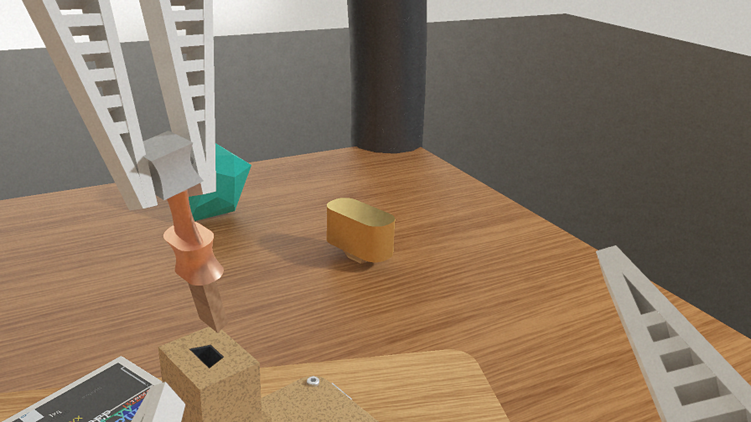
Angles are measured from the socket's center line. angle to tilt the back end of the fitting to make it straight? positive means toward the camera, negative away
-5°
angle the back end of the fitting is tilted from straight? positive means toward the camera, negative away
+5°
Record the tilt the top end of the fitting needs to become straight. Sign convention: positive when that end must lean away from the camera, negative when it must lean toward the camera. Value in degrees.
5°
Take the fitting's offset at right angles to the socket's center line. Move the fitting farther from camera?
No
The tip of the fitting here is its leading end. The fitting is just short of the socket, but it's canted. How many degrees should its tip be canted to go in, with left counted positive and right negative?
+10°
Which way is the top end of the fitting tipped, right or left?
It's tipped left.
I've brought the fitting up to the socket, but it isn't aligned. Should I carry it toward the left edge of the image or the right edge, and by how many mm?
The left edge, 2.7 mm
